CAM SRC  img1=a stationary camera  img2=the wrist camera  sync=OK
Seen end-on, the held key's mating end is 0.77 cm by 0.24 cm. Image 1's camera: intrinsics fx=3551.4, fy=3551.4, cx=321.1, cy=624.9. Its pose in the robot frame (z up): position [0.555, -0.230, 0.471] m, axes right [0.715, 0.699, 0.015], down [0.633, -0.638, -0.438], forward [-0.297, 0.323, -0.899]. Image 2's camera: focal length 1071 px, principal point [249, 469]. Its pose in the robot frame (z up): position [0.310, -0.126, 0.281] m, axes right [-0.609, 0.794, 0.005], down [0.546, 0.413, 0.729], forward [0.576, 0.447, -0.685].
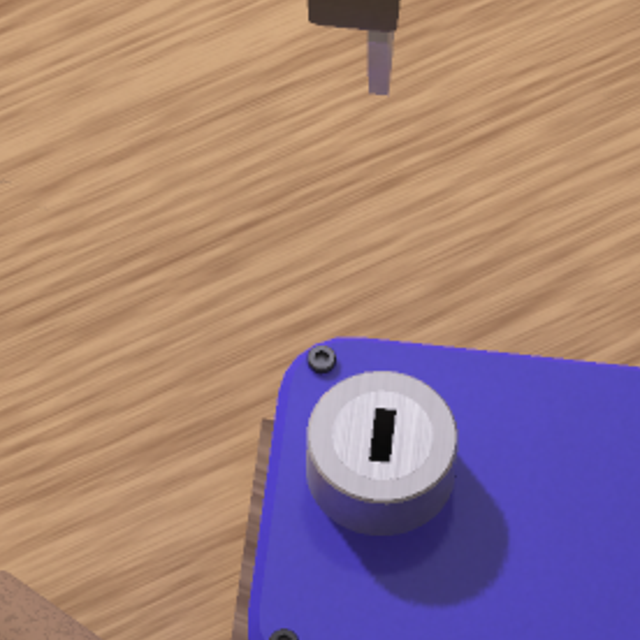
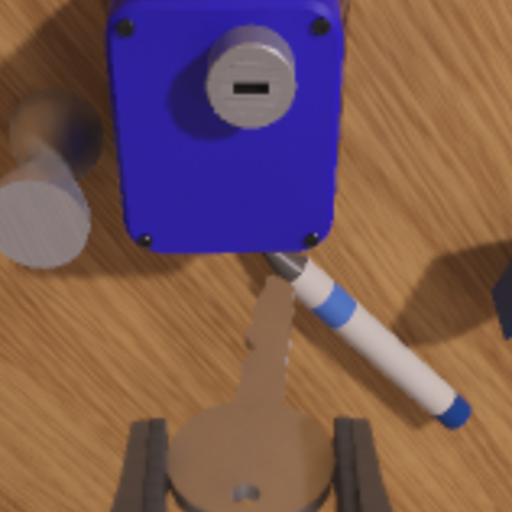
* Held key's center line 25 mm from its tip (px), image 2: [262, 374]
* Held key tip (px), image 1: [379, 86]
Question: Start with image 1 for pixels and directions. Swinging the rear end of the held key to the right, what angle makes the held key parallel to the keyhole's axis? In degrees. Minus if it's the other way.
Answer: 1
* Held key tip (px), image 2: [273, 281]
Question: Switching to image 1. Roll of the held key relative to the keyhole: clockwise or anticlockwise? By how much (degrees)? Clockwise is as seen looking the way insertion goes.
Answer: 0°
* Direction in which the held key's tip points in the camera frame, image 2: [0.09, -0.72, 0.69]
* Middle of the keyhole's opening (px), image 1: [382, 435]
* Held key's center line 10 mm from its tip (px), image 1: [380, 42]
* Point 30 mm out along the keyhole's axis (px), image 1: [389, 321]
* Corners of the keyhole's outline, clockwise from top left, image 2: [232, 82], [269, 82], [269, 94], [233, 94]
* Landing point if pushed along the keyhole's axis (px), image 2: [266, 75]
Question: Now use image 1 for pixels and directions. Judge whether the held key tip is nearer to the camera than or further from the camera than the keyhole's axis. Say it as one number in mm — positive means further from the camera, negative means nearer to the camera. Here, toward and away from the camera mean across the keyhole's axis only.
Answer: 4
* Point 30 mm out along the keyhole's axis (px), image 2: [251, 157]
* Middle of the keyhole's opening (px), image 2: [251, 88]
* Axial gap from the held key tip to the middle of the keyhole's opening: 77 mm
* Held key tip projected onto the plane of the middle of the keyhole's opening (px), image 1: [362, 410]
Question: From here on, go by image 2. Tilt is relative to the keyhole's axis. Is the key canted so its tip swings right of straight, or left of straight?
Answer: Right
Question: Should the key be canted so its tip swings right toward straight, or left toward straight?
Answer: Left
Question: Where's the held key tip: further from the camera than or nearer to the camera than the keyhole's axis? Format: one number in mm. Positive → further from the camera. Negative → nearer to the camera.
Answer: -3
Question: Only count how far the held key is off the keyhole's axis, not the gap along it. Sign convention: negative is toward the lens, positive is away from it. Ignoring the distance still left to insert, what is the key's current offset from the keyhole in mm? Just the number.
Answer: -3
